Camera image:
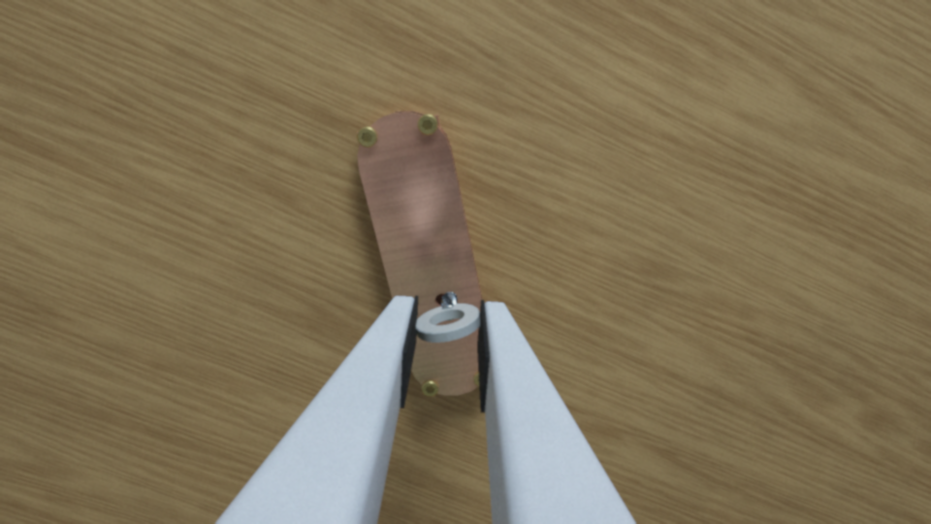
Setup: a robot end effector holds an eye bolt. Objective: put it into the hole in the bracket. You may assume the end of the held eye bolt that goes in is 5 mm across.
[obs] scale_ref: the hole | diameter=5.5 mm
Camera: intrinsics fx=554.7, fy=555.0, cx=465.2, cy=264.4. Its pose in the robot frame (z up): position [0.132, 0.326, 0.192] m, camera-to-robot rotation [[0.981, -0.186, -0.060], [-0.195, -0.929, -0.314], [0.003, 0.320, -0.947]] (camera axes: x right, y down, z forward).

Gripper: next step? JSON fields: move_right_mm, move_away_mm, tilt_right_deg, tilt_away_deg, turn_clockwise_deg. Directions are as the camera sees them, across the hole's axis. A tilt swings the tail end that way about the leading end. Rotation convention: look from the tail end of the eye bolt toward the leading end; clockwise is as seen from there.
{"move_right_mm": -2.3, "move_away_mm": 8.8, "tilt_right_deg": 0, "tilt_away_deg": 0, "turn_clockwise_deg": 0}
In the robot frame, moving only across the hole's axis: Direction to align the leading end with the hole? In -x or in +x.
-x
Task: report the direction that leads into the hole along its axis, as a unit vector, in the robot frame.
[0.00, 0.00, -1.00]
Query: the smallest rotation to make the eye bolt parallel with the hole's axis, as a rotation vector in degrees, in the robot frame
[0, 0, 0]
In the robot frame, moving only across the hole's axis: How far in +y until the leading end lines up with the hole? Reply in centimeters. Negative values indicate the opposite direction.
-0.78
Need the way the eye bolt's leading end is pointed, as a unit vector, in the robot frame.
[0.00, 0.00, -1.00]
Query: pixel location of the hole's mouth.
[442, 300]
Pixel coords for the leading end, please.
[449, 298]
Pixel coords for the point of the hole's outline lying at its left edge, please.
[435, 300]
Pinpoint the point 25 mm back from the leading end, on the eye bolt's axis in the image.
[447, 333]
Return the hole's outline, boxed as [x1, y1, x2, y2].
[435, 293, 450, 307]
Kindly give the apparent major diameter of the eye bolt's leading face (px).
15 px
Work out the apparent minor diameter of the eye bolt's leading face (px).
14 px
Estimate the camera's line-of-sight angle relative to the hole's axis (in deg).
22°
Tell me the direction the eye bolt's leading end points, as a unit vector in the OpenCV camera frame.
[0.00, -0.32, 0.95]
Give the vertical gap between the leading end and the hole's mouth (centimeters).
1.92 cm
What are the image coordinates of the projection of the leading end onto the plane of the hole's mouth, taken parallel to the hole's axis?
[451, 277]
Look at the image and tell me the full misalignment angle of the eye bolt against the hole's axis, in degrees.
0°
